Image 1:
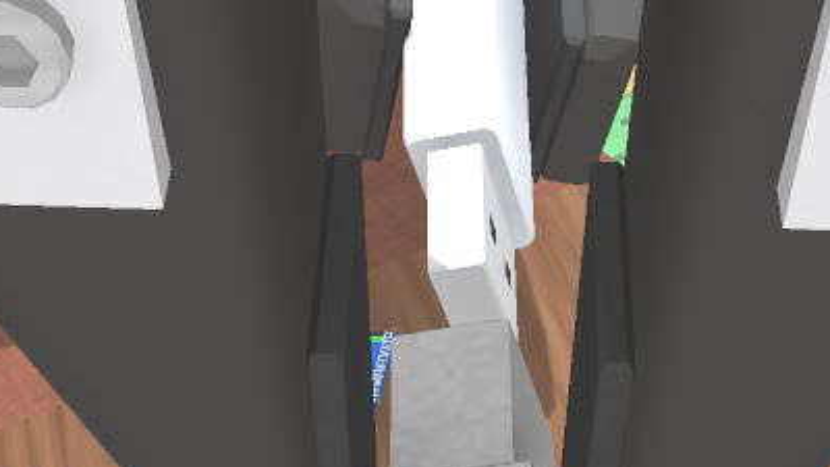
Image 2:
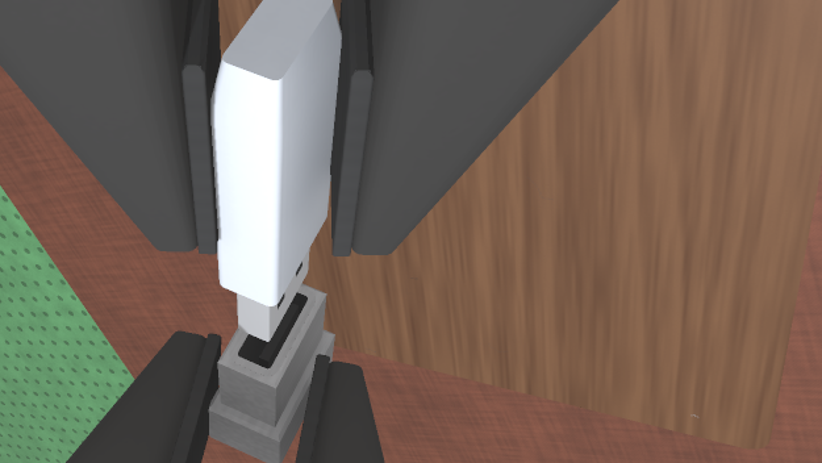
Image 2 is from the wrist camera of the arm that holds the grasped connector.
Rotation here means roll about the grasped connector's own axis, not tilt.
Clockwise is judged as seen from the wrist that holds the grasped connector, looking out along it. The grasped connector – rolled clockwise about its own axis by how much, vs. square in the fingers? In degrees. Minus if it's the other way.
25
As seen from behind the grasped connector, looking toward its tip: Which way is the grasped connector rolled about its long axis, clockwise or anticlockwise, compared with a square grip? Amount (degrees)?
Clockwise, 25 deg
